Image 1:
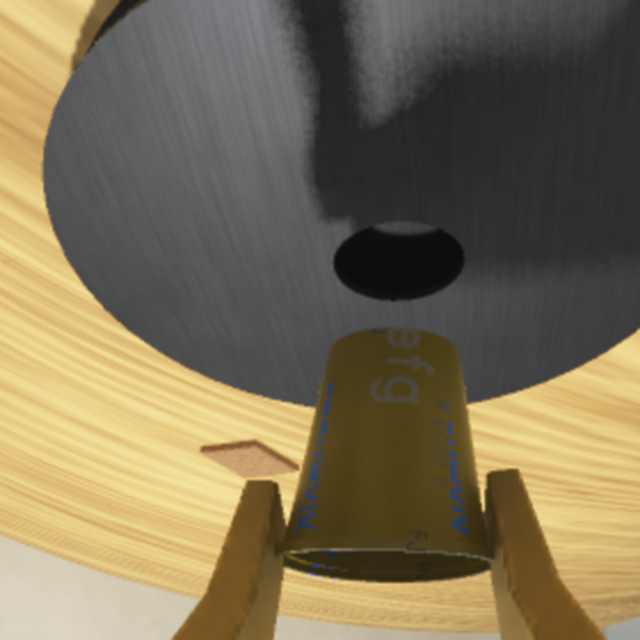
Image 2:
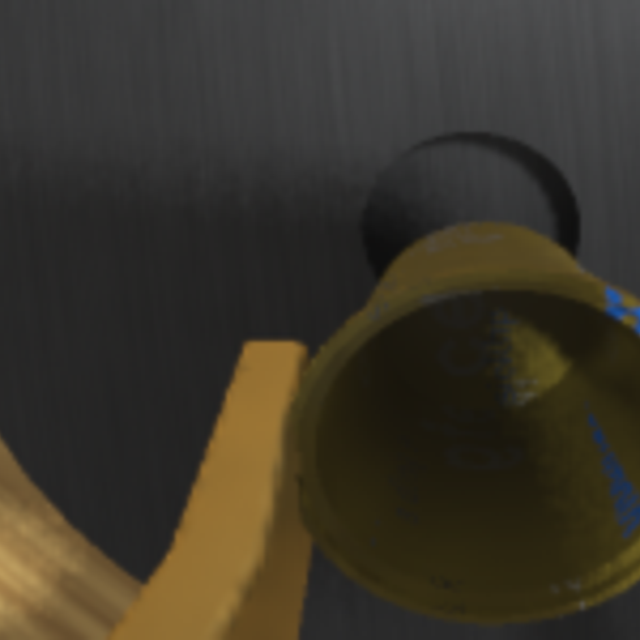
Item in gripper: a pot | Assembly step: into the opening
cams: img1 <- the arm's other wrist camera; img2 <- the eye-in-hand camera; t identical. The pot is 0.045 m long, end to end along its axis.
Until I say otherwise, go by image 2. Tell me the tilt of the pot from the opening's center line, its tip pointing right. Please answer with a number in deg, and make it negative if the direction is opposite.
-2.5
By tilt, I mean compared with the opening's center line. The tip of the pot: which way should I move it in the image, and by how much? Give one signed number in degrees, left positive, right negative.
-2.5°
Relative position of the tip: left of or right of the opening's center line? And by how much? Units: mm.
right, 2 mm
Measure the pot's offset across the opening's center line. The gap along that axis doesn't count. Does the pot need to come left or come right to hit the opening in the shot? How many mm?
Left, 2 mm
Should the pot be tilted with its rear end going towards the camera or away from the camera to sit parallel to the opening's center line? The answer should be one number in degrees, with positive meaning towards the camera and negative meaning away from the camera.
-3.2
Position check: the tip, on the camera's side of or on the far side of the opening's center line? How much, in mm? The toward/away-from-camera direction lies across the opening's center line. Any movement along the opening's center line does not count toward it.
far side, 4 mm
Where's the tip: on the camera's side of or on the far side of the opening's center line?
far side
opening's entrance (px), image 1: [399, 264]
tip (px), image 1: [393, 358]
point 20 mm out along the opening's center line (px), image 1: [401, 334]
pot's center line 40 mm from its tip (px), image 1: [385, 545]
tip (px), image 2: [483, 320]
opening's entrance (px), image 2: [471, 231]
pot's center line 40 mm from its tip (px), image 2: [501, 439]
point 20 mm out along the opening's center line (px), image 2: [468, 273]
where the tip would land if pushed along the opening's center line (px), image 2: [484, 254]
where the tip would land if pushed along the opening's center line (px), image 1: [391, 254]
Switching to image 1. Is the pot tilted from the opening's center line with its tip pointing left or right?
right
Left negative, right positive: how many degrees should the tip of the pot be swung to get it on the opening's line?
-2.7°
